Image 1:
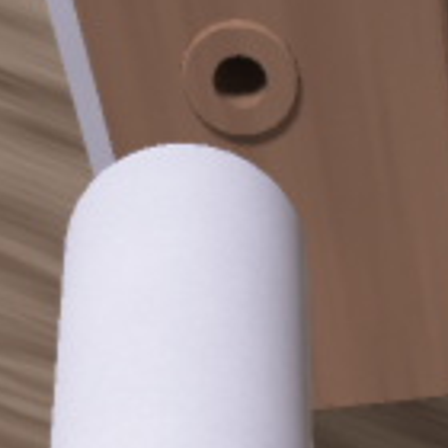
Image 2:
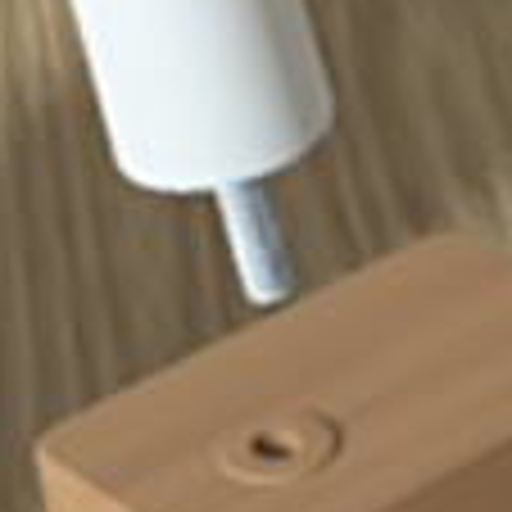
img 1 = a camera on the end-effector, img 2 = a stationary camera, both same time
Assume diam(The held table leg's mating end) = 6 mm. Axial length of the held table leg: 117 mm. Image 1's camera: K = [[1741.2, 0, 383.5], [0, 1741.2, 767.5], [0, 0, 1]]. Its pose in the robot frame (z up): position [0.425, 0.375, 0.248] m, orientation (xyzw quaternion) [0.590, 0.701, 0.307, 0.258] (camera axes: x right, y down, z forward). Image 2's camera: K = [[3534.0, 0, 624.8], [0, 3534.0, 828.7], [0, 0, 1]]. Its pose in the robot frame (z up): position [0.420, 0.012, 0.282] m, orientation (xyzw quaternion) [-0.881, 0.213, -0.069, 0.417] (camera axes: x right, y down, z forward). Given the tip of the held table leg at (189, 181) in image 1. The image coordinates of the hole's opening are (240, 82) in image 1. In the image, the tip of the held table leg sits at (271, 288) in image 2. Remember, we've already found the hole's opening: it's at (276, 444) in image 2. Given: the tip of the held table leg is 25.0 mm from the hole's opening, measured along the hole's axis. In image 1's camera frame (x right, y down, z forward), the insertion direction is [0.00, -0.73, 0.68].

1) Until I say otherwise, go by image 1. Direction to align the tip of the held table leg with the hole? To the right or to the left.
right
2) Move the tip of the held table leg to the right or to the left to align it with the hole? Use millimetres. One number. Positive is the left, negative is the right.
-4.5
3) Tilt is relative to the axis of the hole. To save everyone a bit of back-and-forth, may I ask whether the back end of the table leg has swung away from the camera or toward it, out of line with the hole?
Toward
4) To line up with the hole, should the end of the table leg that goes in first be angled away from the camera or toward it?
toward
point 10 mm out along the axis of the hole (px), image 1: (235, 119)
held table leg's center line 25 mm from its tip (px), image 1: (187, 275)
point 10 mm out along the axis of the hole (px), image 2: (266, 377)
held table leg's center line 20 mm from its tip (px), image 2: (229, 144)
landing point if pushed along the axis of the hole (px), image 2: (295, 459)
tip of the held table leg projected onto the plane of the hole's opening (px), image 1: (204, 81)
